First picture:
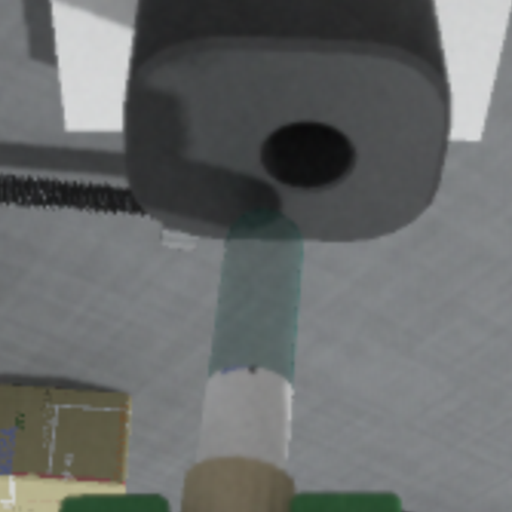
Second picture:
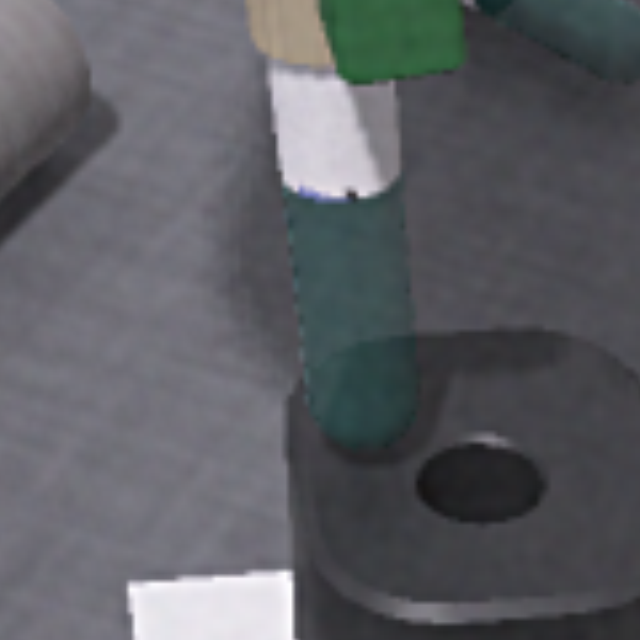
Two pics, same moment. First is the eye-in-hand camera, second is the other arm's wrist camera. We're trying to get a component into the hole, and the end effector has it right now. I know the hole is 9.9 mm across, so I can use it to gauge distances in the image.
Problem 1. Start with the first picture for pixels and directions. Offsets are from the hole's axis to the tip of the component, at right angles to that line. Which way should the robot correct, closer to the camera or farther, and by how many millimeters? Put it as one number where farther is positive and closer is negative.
-8.0 mm
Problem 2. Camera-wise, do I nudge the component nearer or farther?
nearer
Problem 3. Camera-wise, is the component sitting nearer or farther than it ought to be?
farther
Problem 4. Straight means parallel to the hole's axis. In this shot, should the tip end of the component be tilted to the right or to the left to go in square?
It should be tilted to the left.
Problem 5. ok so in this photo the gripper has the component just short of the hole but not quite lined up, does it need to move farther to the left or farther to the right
farther to the right
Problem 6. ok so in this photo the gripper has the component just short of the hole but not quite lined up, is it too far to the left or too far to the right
too far to the left
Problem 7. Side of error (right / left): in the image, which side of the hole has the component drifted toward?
Left
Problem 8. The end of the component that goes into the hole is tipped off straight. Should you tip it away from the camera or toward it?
away
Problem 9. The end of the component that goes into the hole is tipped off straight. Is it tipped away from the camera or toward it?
toward
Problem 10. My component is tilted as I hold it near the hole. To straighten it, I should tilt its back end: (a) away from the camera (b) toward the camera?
b
